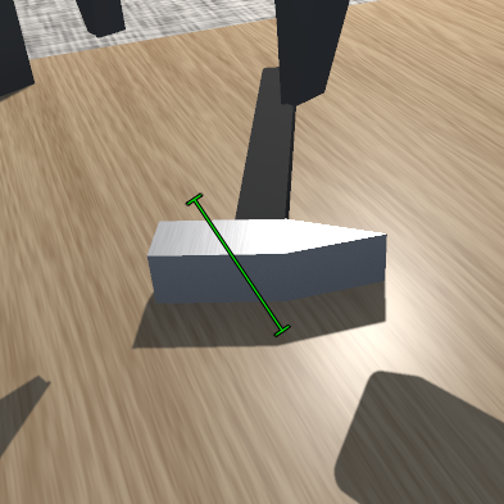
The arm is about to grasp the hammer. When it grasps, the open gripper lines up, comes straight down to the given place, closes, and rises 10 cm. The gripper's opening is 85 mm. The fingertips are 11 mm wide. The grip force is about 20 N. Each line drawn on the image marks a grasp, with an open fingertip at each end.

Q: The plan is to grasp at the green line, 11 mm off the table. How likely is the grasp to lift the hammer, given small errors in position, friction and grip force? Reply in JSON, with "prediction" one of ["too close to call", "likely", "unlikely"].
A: {"prediction": "likely"}
